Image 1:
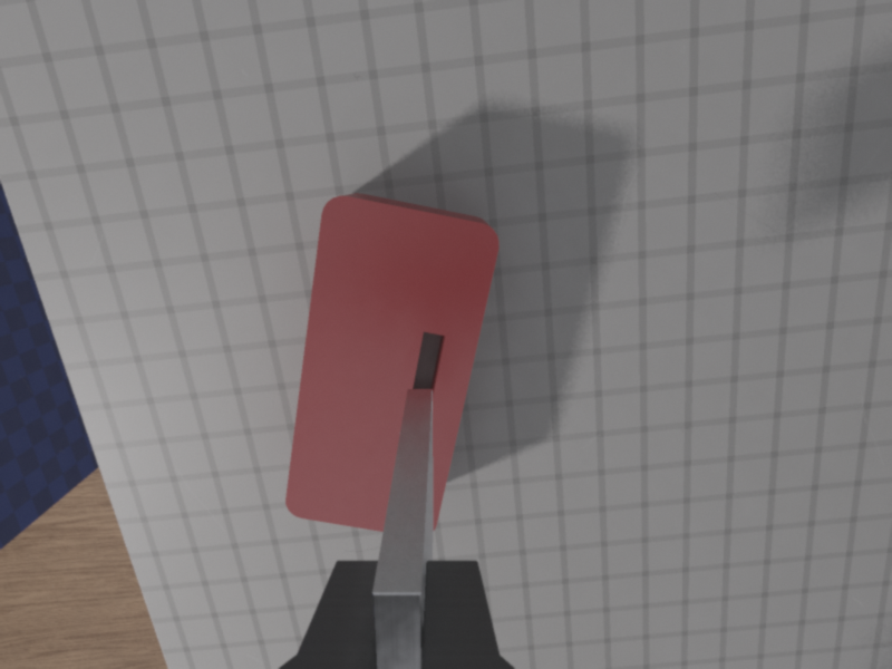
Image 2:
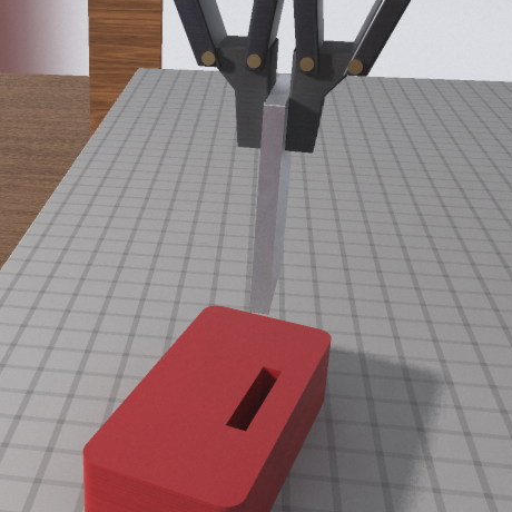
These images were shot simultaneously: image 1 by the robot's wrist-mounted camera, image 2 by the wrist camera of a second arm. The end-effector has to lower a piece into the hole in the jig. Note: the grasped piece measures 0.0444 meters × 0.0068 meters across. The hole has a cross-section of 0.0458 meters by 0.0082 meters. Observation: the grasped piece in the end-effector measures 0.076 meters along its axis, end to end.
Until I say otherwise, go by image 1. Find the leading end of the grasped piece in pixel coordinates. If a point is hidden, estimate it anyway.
(421, 460)

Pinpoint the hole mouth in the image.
(423, 390)

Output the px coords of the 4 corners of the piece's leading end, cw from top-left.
(407, 388), (432, 388), (433, 526), (410, 526)

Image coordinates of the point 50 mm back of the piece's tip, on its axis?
(410, 588)

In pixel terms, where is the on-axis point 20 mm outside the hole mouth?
(421, 412)

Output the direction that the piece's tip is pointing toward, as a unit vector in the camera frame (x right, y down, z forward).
[0.00, -0.29, 0.96]

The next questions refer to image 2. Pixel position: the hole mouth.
(255, 396)

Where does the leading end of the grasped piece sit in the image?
(266, 285)

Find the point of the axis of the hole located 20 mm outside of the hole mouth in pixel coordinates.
(258, 354)

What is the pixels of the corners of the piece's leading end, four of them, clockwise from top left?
(265, 260), (282, 262), (268, 314), (249, 312)

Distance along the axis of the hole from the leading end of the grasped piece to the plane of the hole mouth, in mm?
51.3 mm

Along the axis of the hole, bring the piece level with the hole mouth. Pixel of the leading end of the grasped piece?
(258, 398)

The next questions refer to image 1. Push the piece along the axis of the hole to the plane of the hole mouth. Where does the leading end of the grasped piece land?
(426, 391)

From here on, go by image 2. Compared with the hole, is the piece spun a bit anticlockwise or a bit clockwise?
anticlockwise

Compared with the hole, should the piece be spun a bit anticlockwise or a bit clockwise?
clockwise

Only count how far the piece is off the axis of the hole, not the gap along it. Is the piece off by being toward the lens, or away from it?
Toward the lens, 0.7 mm.
